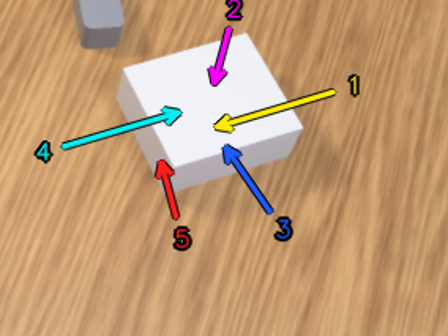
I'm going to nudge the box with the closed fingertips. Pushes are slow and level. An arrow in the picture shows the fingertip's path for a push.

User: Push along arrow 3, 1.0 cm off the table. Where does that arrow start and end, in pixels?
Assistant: From (269, 211) to (226, 147)

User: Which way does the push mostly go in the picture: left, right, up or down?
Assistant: up

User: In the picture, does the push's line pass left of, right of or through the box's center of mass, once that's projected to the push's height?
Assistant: Through it

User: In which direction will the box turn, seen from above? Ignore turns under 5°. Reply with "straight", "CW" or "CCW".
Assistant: straight
